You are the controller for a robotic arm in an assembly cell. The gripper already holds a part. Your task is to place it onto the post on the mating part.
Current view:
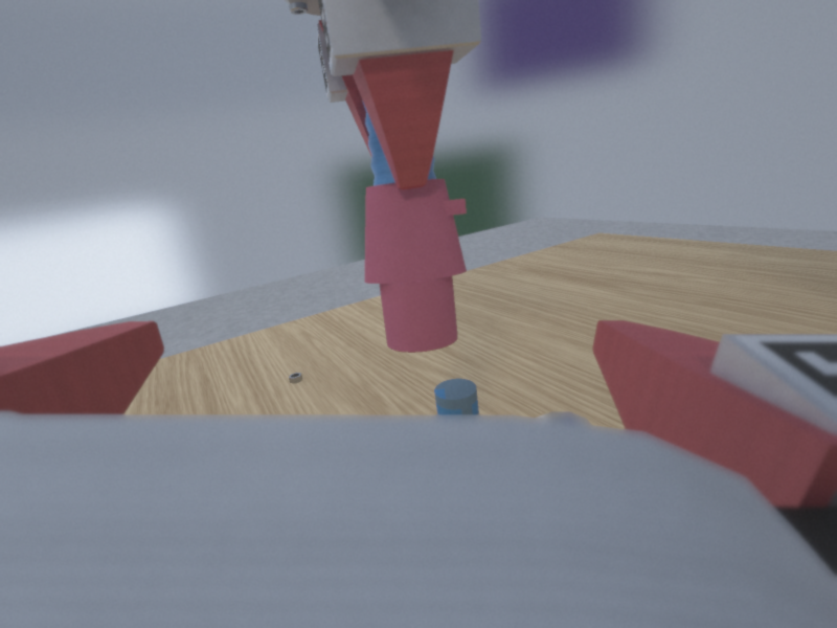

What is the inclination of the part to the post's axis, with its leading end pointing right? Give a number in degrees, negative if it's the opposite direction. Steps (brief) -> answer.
Leading end at [422, 341]
30 mm back along its center line: [411, 239]
If it were straight, that would be at [408, 241]
The difference has a component of 2.8 px right
At about 3.58 px/mm, that's 2.8 / 3.58 = 0.8 mm
Its top leans asin(0.8 / 30) = 2° that way, so its leading end points left
Final answer: -2
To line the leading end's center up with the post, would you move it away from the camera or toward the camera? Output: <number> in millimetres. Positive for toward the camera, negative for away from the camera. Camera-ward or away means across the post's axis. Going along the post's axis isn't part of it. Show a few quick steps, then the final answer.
Leading end at [422, 341], post at [455, 388]
Gap along the axis ≈ 18.0 mm
Pushed straight on, it lands at [430, 394]
Its miss has a component of 2.2 px toward the camera
Scale that way ≈ 1.6 px/mm
Offset = 2.2 / 1.6 = 1.4 mm
Final answer: -1.4
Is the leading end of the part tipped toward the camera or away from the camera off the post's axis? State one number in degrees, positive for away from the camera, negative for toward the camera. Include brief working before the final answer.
If it were straight, the part would be seen about 67° from end-on
It's seen about 73° from end-on
Its top leans 73 - 67 = 6° away from the camera, so its leading end points toward the camera
Final answer: -6
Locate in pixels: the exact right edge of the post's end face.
[476, 386]
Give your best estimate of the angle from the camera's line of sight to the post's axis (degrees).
61
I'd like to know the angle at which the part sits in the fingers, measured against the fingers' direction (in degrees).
6
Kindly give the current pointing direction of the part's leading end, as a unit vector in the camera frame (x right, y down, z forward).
[0.11, 0.97, 0.23]
